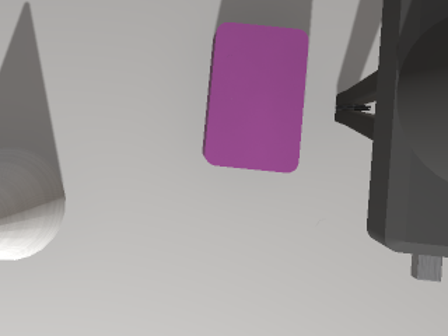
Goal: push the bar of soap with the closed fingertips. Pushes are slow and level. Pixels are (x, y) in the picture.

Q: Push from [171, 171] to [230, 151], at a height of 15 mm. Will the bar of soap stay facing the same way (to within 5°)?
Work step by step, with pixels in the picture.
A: In the picture, it goes mostly right.
The center of mass is at [253, 97].
The push's line passes below the center of mass.
Pushing right, below the center of mass, turns it counterclockwise.
Answer: No
